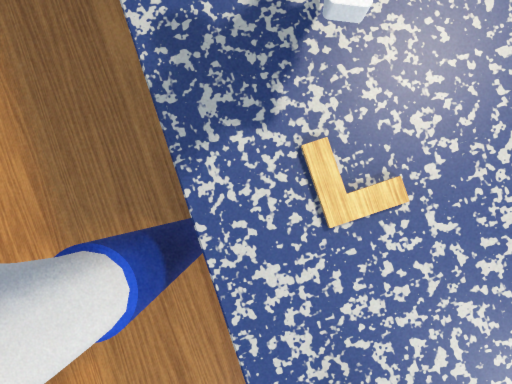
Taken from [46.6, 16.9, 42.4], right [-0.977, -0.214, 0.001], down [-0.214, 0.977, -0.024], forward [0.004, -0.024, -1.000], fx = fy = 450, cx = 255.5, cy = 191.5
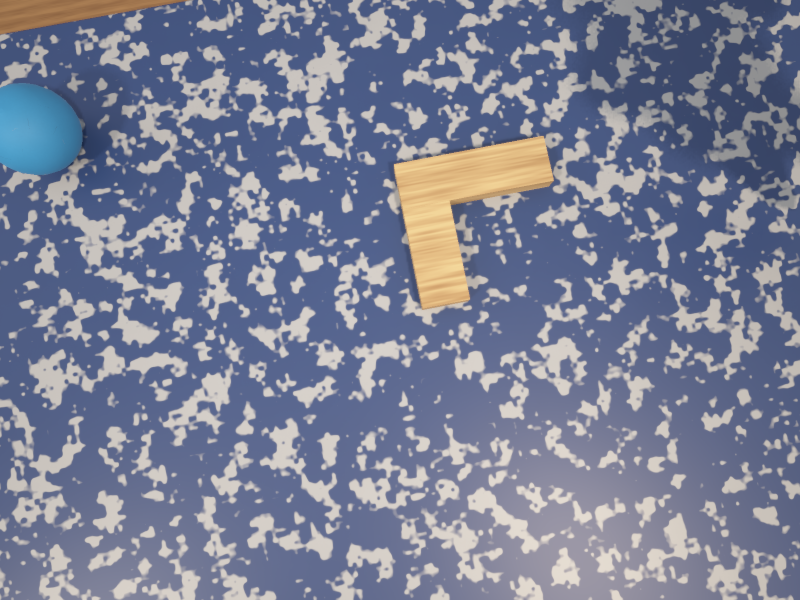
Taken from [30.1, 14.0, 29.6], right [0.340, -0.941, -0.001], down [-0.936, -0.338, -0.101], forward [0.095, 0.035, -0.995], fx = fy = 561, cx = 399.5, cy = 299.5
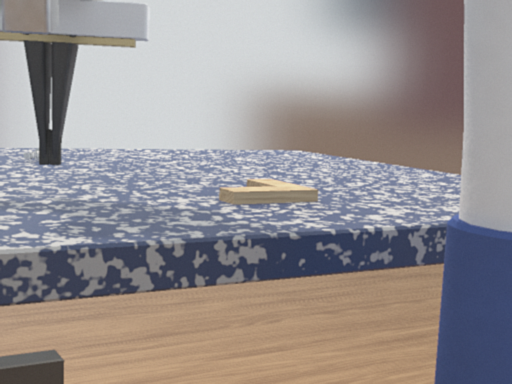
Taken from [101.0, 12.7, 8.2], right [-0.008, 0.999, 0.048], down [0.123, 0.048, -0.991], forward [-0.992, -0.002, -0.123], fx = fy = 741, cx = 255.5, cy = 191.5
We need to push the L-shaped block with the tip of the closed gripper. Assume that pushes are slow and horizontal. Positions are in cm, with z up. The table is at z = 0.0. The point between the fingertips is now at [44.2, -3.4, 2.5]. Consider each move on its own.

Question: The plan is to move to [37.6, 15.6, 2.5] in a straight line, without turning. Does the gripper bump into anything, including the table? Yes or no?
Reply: No

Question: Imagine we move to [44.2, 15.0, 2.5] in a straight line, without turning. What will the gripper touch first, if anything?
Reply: Nothing

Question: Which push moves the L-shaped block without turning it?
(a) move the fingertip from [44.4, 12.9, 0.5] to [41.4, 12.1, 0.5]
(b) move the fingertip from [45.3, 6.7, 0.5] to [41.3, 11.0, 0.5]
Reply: (b)
